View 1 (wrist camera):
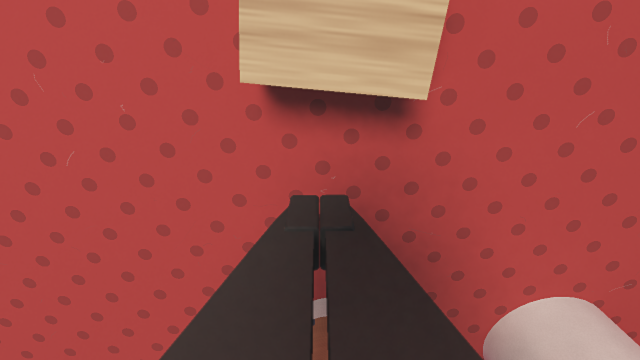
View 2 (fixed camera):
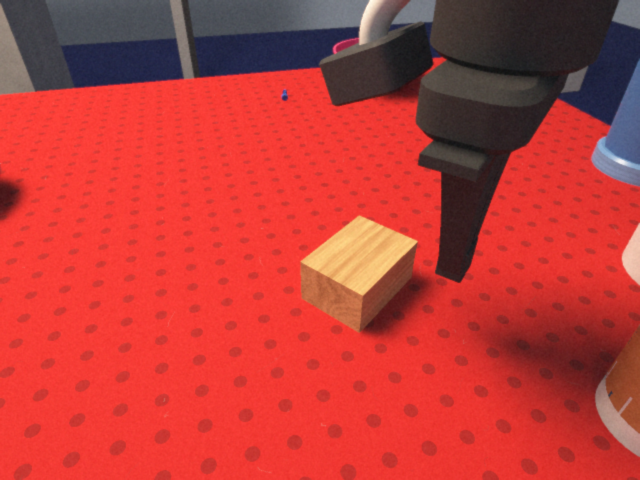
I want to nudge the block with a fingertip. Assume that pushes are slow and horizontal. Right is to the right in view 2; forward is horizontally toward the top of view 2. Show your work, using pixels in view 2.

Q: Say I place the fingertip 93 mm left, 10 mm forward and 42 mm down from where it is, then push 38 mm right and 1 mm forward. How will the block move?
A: Center of mass: (359, 270)
Path: (298, 305) to (354, 303)
Looking along the push, its line passes 31 mm right of the center of mass.
Pushing on the right turns it counterclockwise.
Answer: It slides, and turns counterclockwise by about 20° (seen from above).
